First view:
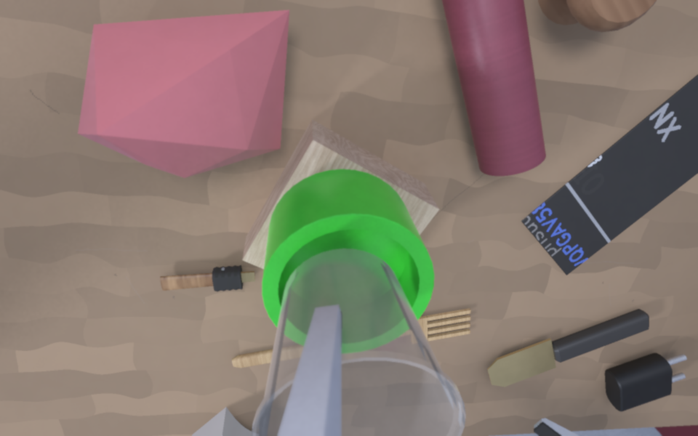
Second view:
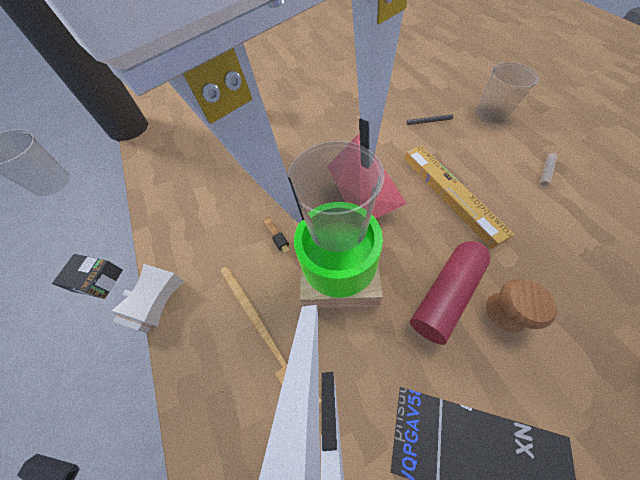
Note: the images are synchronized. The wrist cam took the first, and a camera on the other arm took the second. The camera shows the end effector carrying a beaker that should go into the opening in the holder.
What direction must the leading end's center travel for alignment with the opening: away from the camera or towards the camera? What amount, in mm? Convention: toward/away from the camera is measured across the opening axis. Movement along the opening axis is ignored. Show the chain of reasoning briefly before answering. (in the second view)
The second view: leading end at (338, 226), opening at (337, 237)
The first view: leading end at (342, 297), opening at (349, 290)
Let g be the gap along the axis, d the offset away from the second view's camera, and s the offset to the right in the second view
s ≈ 0.8 mm
In the second view it looks 7.8 mm out along the axis: 0.5 g + 0.86 d = 7.8
In the first view it looks 1.9 mm out along the axis: 0.62 g - 0.49 d - 0.61 s = 1.9
Solving: g = 7.6 mm, d = 4.7 mm
Answer: 4.7 mm towards
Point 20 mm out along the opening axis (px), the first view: (355, 326)
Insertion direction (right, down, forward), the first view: [-0.10, -0.47, 0.88]
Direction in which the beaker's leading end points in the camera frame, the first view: [-0.10, -0.48, 0.87]
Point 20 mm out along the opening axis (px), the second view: (336, 222)
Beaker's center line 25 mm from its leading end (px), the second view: (336, 206)
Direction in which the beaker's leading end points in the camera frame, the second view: [0.09, 0.49, 0.87]
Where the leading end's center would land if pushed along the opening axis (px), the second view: (338, 231)
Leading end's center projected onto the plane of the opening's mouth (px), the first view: (340, 285)
